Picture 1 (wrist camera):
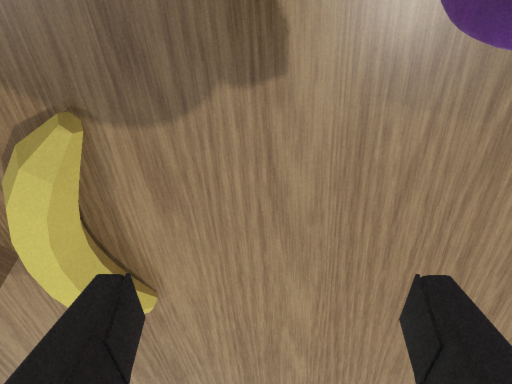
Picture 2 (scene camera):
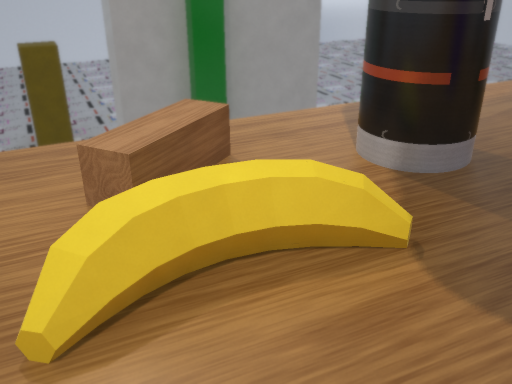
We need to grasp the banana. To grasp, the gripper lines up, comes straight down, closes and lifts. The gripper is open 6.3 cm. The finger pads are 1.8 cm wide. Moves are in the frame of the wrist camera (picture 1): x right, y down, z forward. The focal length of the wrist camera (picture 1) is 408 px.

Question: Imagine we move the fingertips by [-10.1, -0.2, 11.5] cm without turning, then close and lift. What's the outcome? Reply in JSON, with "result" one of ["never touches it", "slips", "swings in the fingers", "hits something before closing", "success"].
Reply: {"result": "success"}
